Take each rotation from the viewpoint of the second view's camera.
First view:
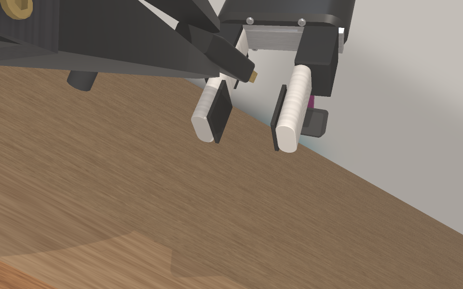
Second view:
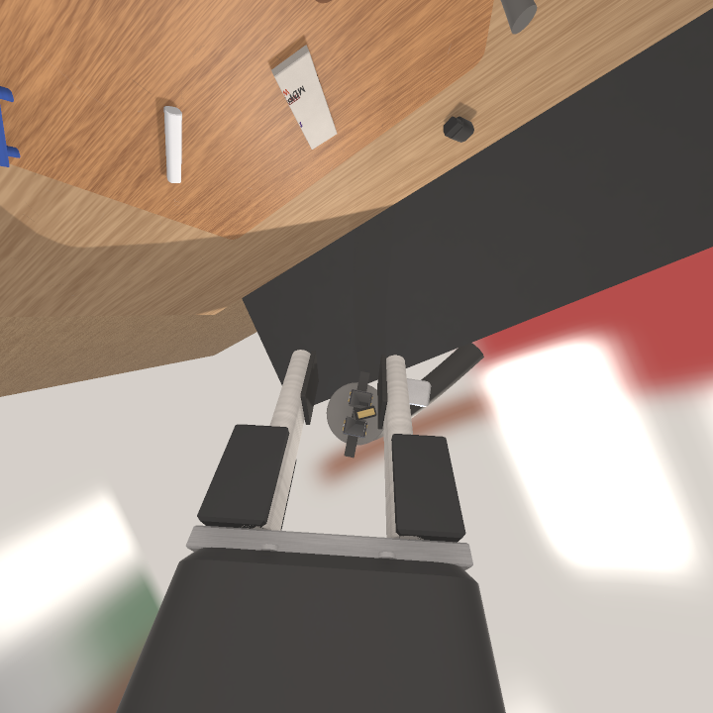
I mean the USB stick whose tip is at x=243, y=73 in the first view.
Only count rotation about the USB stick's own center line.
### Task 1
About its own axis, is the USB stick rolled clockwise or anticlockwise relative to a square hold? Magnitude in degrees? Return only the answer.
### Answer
Anticlockwise, 25°

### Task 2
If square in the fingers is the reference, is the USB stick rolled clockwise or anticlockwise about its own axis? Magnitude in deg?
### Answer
Anticlockwise, 25°
